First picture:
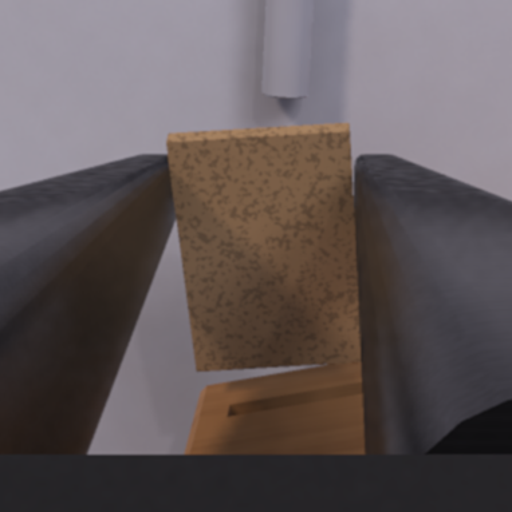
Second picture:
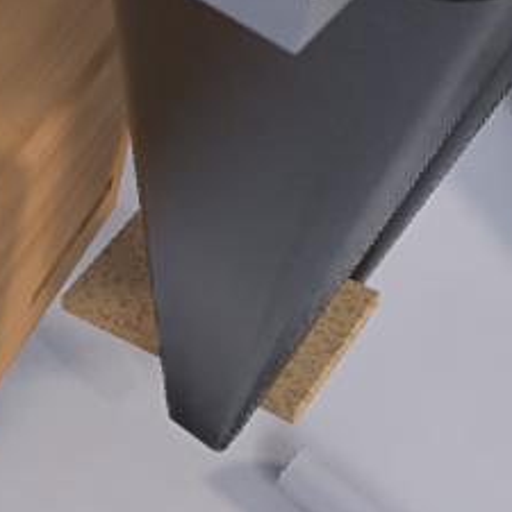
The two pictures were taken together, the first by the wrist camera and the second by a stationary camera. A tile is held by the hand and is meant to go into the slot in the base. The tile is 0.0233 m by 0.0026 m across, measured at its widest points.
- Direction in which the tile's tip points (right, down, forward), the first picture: [0.05, 0.89, 0.46]
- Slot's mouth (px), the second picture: (73, 240)
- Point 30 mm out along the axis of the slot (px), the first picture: (274, 188)
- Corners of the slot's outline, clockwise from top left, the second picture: (114, 173), (110, 190), (29, 311), (32, 295)
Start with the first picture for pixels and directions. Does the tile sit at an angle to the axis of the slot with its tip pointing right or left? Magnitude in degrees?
Left, 6°
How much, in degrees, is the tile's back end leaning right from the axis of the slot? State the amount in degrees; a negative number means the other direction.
+6
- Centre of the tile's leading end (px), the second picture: (107, 250)
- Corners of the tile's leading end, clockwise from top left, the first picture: (197, 362), (361, 352), (362, 363), (196, 372)
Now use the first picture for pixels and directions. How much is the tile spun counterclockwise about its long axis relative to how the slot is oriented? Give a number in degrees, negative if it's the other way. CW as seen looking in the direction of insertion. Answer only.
0
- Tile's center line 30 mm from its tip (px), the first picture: (262, 172)
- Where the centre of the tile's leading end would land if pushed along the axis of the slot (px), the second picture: (84, 238)
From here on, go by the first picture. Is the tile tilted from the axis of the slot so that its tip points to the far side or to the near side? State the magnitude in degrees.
Far side, 14°
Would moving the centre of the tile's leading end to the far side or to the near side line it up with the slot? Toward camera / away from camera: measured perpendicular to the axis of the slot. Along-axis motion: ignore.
Near side
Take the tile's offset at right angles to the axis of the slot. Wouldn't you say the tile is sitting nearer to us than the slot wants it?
No
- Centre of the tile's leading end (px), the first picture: (279, 362)
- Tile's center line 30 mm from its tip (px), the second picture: (298, 338)
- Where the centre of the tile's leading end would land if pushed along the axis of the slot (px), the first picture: (284, 386)
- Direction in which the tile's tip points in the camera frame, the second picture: [-0.77, -0.32, 0.56]
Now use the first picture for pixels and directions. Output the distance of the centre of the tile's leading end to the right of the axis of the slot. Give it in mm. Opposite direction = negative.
-4.1
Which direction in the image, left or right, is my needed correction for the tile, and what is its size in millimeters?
Right, 4.1 mm
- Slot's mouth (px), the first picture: (316, 395)
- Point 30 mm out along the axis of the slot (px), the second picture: (273, 340)
